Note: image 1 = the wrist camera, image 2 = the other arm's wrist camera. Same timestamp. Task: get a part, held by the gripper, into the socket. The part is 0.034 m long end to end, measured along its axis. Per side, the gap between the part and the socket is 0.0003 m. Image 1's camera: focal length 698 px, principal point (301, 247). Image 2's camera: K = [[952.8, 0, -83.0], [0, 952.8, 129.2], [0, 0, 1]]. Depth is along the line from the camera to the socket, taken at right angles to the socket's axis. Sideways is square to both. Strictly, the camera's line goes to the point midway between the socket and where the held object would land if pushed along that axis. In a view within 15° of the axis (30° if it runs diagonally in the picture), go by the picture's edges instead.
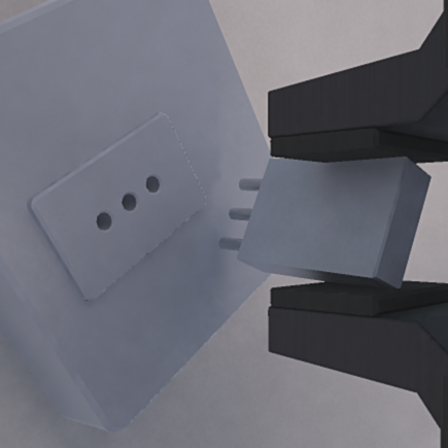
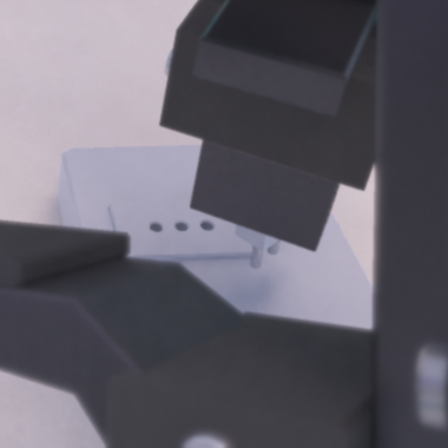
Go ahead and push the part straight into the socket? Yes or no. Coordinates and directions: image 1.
No. Tilt the part's rear end 3 degrees up in the image and 5 degrees away from the camera, pivoting on its tip. Turn it 36 degrees clockwise, as seen from its rear end. Shift the part 2.0 mm up in the image and 17.7 mm toward the camera. Then slide it straight in.
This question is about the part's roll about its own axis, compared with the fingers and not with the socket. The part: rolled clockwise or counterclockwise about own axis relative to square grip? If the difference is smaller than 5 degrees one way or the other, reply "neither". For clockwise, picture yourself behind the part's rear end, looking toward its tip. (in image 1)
clockwise
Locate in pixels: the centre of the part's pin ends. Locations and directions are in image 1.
(233, 213)
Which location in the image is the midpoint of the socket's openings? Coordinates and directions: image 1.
(130, 202)
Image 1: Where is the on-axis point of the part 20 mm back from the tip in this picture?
(325, 219)
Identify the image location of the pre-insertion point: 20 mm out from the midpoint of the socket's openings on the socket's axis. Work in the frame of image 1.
(229, 199)
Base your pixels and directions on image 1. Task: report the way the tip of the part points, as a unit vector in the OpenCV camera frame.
[-0.71, -0.08, 0.70]
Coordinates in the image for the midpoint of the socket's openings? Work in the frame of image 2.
(181, 225)
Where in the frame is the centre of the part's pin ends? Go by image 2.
(272, 251)
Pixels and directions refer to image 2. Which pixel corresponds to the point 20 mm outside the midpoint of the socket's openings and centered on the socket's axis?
(198, 148)
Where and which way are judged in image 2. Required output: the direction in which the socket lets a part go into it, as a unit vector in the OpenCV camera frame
[0.01, 0.79, 0.62]
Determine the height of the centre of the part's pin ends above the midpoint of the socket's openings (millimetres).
3.2
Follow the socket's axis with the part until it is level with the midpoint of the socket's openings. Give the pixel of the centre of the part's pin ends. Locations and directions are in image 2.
(269, 263)
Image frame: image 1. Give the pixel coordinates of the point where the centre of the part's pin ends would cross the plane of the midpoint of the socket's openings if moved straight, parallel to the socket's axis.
(219, 213)
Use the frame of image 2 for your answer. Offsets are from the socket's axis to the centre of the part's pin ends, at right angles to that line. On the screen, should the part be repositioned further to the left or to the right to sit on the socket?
It should be repositioned further to the left.
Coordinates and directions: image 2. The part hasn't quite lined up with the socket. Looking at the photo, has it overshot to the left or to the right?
It has overshot to the right.
